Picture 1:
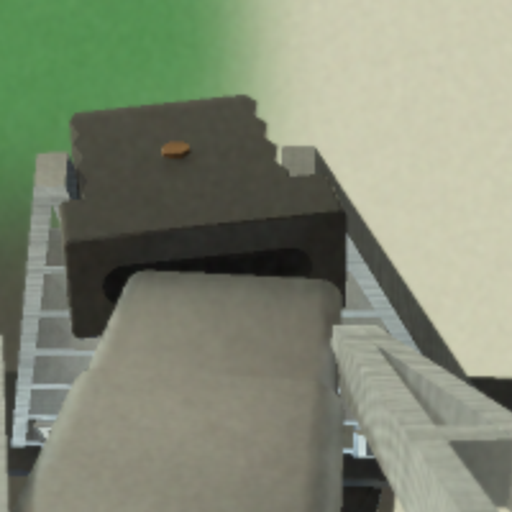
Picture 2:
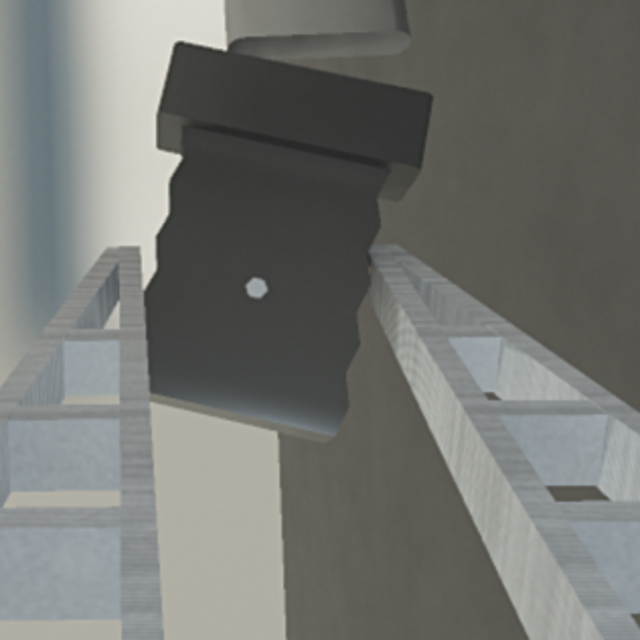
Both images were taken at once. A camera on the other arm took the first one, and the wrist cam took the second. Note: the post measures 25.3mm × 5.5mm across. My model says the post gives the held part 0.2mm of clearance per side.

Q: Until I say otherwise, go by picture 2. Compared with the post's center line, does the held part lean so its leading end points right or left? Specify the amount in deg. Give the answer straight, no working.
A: 15.9 degrees right
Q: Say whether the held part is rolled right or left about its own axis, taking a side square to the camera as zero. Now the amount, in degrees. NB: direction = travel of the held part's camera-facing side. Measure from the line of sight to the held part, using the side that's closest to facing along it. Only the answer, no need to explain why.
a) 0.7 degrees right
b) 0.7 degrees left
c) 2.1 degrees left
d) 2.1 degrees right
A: d
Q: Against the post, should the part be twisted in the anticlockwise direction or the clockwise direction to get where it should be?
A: anticlockwise
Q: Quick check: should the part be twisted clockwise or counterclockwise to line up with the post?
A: counterclockwise
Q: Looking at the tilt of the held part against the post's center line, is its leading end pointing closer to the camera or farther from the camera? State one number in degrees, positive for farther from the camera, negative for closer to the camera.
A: -9.0
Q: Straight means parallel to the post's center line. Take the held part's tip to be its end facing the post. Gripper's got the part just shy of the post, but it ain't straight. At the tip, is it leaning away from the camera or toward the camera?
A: Toward
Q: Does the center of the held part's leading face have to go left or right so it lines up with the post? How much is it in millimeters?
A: 3.5 mm right
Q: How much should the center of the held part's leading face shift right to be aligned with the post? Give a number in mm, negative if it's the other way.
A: +3.5
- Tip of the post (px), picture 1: (231, 296)
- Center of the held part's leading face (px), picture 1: (207, 277)
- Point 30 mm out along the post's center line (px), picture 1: (250, 222)
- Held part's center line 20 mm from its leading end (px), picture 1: (184, 203)
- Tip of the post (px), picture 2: (318, 46)
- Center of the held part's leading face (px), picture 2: (297, 87)
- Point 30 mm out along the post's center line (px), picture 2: (340, 241)
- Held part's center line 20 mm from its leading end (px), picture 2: (268, 226)
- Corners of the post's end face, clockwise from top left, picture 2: (228, 37), (412, 30), (406, 54), (227, 61)
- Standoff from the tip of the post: 6.7 mm
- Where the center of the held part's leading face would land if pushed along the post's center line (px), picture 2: (293, 46)
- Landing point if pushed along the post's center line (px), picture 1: (201, 295)
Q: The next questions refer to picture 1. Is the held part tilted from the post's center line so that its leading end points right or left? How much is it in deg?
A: 16.7 degrees right
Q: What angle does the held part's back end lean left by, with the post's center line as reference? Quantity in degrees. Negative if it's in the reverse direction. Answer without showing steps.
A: +16.7
